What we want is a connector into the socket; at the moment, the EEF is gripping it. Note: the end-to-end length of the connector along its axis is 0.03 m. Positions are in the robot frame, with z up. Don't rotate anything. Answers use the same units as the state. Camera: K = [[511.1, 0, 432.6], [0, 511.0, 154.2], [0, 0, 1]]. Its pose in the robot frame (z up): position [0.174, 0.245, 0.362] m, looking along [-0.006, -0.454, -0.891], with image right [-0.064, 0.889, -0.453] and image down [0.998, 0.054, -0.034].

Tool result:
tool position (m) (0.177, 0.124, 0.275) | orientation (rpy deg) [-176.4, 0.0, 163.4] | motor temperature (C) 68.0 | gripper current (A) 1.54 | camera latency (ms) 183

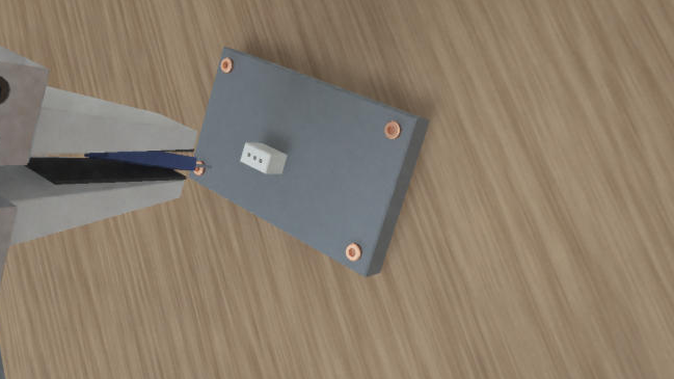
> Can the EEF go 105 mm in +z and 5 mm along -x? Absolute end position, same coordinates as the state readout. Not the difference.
(0.172, 0.124, 0.380)

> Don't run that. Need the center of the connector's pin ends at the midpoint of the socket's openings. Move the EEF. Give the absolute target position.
(0.174, 0.125, 0.258)
